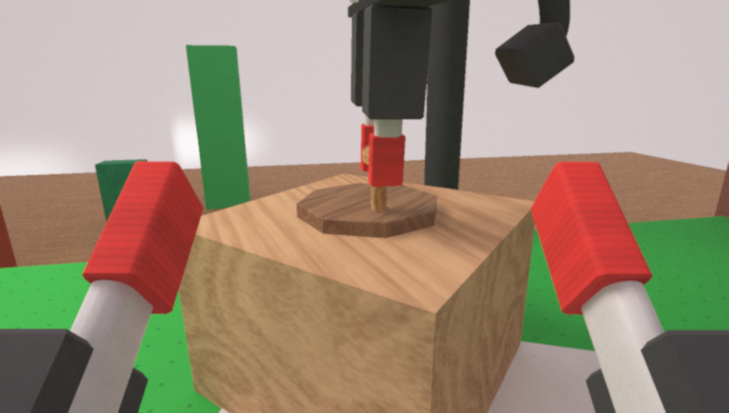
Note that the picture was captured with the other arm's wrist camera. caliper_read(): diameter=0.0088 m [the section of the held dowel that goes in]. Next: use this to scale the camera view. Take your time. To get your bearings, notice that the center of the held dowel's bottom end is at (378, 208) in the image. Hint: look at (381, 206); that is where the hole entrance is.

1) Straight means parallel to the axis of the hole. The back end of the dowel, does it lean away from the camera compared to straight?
No

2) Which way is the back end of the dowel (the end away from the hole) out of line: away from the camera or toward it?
Toward it

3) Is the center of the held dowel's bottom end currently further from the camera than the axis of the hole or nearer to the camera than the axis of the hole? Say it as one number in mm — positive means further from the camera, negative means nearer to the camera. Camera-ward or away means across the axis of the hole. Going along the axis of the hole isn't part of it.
-7.9

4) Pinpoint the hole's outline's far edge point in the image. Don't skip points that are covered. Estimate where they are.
(381, 204)

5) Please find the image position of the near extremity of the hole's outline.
(381, 209)

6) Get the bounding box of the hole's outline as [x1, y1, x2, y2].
[372, 204, 389, 209]

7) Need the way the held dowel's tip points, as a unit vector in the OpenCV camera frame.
[0.03, 0.85, 0.53]

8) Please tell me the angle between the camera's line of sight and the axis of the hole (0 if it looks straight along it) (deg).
73

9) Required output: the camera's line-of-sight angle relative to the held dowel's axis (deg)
57

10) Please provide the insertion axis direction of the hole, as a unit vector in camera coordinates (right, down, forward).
[0.01, 0.96, 0.28]

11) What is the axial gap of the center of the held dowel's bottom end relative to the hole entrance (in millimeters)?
1.1

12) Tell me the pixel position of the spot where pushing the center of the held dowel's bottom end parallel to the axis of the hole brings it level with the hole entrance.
(378, 210)
